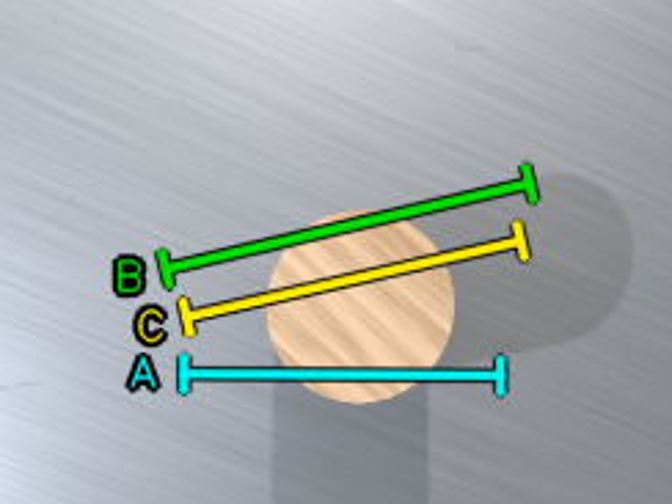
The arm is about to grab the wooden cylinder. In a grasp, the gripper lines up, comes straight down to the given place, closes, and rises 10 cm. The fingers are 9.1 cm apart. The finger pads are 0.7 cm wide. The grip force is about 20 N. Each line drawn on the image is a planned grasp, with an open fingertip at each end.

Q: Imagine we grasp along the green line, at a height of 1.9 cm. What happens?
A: It slips out as the fingers close.
